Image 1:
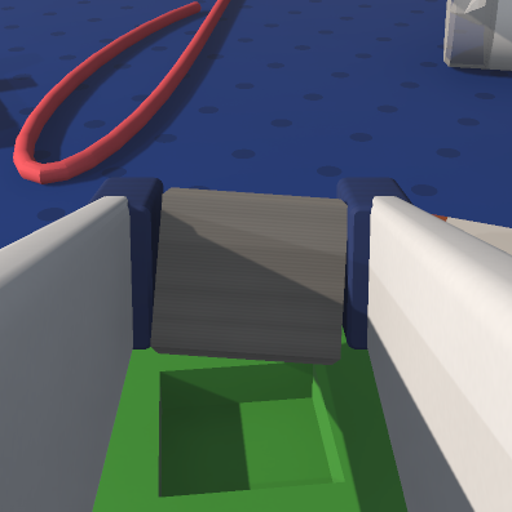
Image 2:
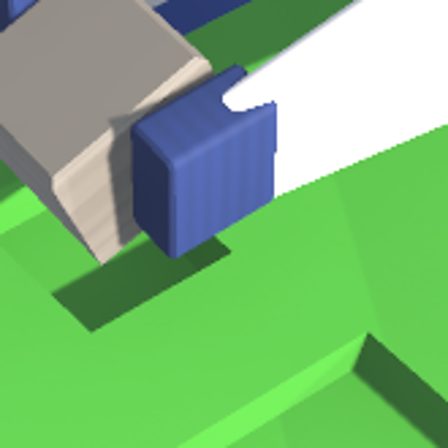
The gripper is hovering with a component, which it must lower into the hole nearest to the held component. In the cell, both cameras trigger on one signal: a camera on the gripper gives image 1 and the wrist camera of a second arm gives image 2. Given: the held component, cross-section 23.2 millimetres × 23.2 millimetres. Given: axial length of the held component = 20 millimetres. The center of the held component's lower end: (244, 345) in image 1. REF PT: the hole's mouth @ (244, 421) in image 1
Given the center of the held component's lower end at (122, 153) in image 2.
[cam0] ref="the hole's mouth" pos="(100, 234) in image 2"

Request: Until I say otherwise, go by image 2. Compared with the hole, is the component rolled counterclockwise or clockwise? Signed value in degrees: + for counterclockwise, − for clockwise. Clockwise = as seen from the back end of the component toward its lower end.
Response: -6
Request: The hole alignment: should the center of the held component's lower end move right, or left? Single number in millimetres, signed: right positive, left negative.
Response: -1
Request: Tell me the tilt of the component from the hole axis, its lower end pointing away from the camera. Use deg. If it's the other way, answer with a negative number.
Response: +18
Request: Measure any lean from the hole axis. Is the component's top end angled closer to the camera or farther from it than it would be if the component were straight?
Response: It's angled closer to the camera.
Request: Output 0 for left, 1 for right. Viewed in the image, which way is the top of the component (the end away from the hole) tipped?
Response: 0
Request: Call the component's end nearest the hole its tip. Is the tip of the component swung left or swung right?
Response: It's swung right.
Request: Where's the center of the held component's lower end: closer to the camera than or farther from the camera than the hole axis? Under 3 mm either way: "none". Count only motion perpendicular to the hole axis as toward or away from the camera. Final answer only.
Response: none
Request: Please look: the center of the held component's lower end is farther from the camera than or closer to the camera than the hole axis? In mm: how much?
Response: farther, 1 mm
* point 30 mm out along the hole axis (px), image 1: (242, 241)
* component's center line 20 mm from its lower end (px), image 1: (254, 198)
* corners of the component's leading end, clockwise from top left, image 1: (172, 328), (314, 338), (331, 365), (158, 353)
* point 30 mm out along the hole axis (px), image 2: (137, 62)
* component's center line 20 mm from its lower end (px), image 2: (72, 67)
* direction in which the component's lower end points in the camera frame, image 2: [0.42, 0.41, 0.81]
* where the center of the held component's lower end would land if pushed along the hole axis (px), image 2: (105, 230)
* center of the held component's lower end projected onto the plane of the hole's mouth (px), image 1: (244, 426)
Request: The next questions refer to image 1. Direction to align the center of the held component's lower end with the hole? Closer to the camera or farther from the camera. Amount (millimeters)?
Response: farther, 1 mm
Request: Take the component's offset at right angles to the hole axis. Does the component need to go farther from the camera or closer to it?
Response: Farther from the camera, by 1 mm.
